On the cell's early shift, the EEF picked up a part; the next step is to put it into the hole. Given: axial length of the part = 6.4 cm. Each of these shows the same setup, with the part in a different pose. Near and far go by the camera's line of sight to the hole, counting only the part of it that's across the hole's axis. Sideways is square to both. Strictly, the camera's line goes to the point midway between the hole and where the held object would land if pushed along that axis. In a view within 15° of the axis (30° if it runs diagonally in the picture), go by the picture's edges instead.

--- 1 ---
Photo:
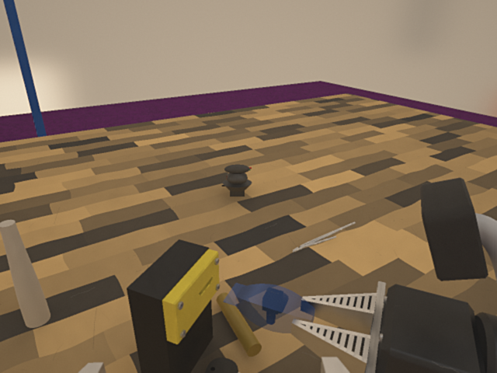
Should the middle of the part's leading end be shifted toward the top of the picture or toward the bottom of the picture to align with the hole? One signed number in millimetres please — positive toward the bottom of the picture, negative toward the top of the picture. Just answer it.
0.0
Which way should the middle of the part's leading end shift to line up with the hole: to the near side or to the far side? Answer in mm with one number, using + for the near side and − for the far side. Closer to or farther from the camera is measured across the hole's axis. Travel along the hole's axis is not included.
0.0
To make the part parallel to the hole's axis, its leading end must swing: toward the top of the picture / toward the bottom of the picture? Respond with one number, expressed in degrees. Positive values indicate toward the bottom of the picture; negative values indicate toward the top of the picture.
0
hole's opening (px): (206, 286)
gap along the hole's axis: 19.7 mm

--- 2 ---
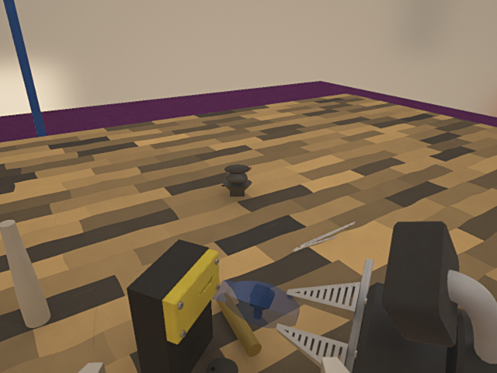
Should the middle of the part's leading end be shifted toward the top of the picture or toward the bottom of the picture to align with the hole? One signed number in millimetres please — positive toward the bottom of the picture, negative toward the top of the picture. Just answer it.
-0.1
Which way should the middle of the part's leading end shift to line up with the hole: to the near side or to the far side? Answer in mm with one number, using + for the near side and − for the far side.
6.1
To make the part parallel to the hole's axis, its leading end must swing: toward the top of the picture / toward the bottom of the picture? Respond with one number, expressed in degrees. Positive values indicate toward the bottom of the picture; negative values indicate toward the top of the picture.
0
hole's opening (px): (206, 286)
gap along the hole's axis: 7.8 mm

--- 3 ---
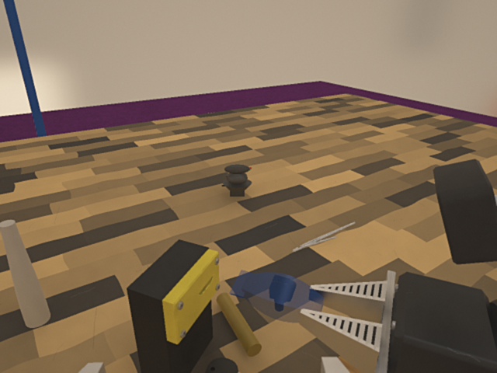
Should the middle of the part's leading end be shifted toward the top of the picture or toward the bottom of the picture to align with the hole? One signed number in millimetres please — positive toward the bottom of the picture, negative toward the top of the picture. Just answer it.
8.7
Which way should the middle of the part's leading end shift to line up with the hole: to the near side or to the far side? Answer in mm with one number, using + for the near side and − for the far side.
-8.3
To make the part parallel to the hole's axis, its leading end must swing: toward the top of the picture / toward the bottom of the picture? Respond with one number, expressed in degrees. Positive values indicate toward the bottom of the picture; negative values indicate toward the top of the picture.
0
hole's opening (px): (206, 286)
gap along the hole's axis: 24.7 mm

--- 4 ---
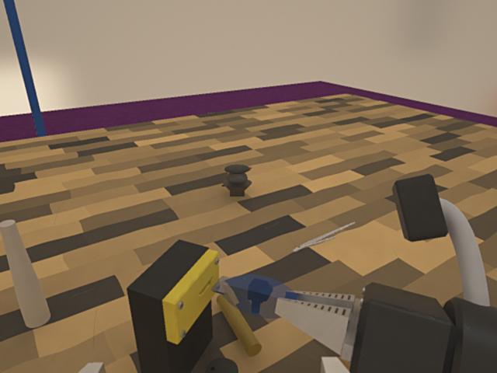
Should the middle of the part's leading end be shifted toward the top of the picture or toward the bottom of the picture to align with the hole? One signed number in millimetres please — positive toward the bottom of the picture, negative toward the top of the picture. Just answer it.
3.7
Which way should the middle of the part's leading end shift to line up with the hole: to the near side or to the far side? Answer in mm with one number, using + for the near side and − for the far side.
4.0
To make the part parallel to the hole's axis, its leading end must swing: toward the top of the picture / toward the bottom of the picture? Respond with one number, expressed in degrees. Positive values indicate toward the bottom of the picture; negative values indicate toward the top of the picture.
-2
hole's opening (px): (206, 286)
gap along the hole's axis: 5.4 mm

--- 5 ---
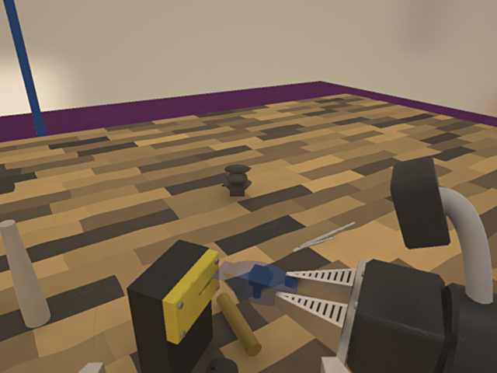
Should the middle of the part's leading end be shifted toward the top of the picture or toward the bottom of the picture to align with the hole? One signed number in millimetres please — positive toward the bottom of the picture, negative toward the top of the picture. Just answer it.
14.3
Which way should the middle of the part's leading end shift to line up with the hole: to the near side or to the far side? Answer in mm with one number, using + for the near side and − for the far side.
6.6
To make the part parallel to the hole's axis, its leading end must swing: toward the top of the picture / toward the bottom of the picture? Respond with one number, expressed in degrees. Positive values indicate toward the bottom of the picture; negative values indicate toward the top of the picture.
0
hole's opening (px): (206, 286)
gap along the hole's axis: 2.7 mm

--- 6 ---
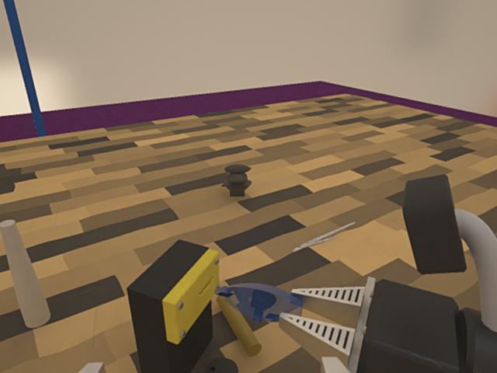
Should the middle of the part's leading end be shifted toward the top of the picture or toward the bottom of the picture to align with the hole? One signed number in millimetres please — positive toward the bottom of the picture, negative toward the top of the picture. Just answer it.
0.1
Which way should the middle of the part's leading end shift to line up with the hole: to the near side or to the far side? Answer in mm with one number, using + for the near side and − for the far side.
0.1
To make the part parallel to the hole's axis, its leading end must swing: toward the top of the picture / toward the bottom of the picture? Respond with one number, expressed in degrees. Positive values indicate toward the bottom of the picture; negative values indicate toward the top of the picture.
-3
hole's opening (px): (206, 286)
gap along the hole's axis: 10.6 mm

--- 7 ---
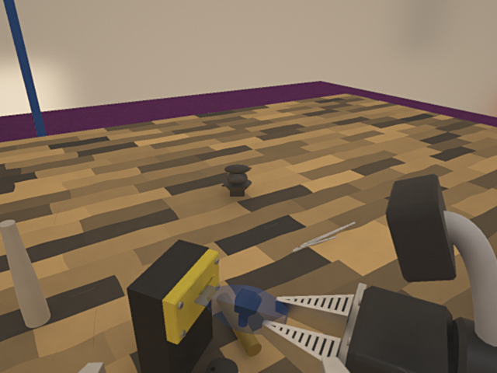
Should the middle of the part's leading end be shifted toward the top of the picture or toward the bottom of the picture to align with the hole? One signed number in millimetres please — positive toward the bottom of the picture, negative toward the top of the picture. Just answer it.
-7.1
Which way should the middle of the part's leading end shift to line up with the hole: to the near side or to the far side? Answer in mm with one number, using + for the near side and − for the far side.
-14.9
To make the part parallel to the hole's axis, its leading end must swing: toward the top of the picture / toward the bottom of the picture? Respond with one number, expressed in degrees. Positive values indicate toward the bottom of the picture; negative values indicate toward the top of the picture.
-1
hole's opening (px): (206, 286)
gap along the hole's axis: 4.1 mm

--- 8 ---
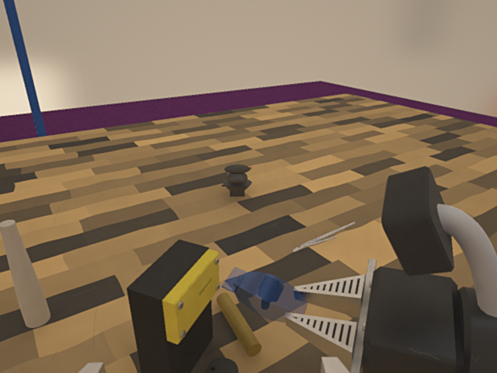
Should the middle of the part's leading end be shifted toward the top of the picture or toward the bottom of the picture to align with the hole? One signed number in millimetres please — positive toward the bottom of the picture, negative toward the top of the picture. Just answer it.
11.0
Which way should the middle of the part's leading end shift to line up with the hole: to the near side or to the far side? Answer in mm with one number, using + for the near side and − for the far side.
7.3
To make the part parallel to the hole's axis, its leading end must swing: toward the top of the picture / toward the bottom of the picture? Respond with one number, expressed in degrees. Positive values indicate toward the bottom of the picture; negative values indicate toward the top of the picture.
7
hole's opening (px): (206, 286)
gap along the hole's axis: 12.2 mm
